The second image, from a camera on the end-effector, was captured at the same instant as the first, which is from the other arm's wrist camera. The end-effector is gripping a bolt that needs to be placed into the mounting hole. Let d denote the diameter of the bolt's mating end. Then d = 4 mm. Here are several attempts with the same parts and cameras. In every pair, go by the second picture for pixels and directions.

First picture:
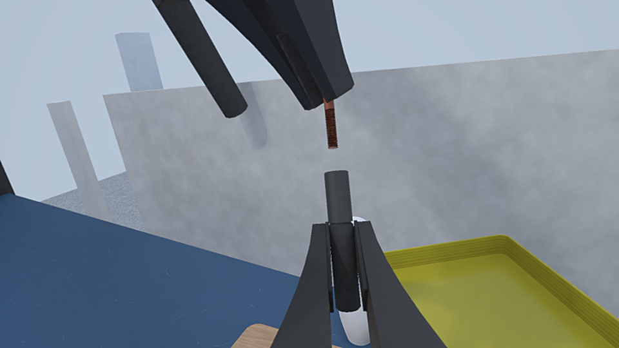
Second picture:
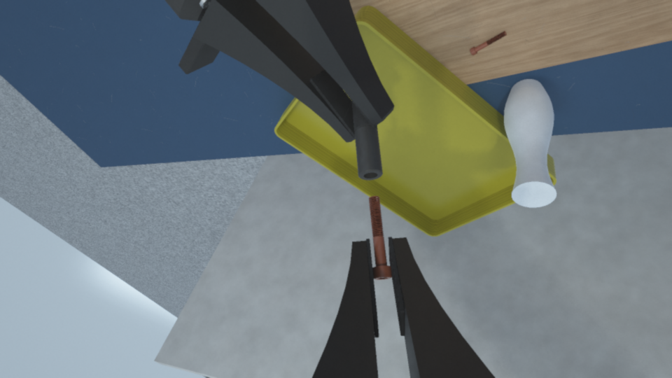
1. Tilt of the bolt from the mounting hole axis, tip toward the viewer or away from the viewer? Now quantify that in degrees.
0°
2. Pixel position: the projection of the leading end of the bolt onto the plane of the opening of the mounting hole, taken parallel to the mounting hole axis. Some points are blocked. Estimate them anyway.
x=371, y=175

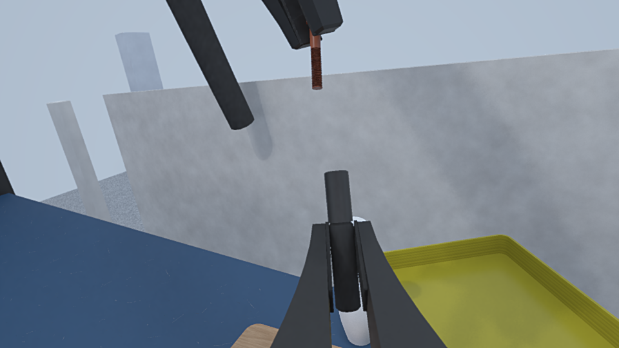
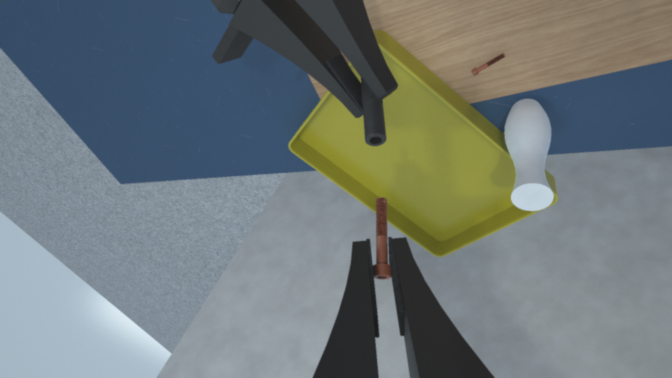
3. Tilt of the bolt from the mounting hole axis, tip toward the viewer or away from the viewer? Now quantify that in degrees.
0°
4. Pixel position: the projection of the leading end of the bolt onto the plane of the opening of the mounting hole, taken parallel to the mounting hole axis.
x=375, y=132

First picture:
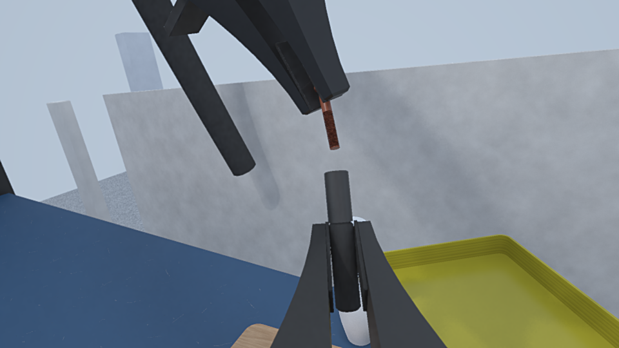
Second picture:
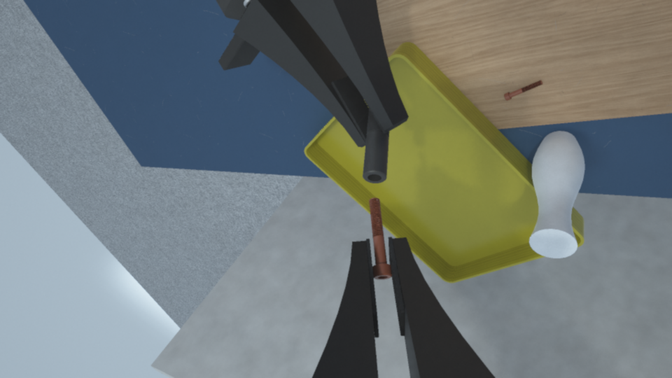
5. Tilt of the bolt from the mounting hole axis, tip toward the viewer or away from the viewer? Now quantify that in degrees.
0°
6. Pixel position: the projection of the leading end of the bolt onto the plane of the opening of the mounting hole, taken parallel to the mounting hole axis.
x=375, y=179
